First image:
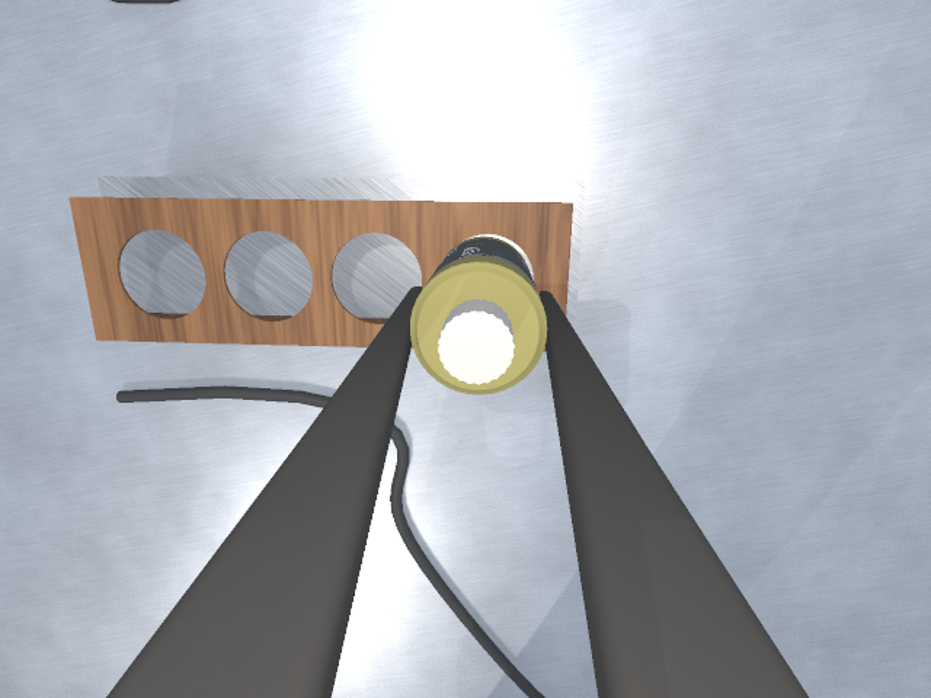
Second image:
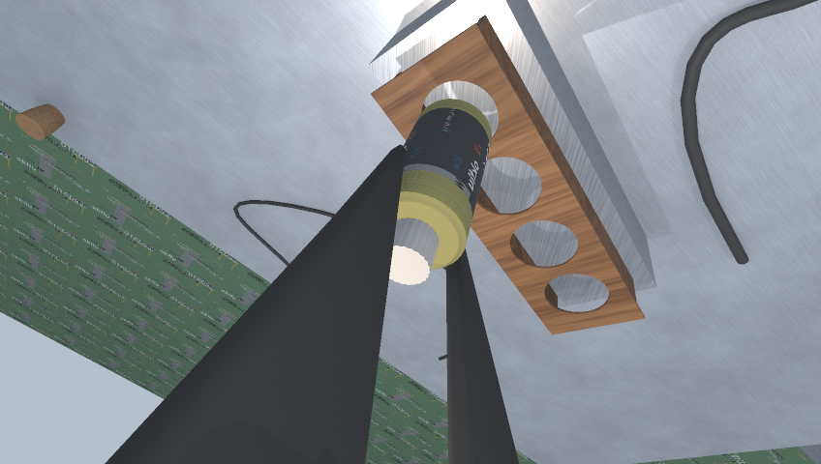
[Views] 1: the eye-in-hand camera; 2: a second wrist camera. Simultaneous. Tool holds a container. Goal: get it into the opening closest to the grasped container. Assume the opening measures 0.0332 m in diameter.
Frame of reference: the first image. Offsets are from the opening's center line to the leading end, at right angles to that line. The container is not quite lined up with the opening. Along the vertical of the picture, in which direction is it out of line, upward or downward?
Upward

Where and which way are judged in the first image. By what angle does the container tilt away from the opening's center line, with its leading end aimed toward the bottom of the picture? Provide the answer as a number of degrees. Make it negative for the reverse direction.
0

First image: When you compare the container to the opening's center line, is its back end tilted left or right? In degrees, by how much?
0°
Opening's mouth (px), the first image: [487, 281]
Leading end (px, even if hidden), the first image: [483, 283]
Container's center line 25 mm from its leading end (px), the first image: [482, 297]
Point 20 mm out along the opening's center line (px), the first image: [485, 292]
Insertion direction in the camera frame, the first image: [0.06, -0.29, 0.96]
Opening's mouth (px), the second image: [459, 118]
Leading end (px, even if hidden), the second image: [453, 133]
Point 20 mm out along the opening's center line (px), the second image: [450, 142]
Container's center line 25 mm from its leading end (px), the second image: [441, 165]
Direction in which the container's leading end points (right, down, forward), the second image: [0.25, -0.65, 0.72]
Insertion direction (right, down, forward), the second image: [0.25, -0.65, 0.71]
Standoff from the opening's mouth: 9.7 mm
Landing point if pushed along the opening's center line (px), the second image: [458, 121]
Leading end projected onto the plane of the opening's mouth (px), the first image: [484, 278]
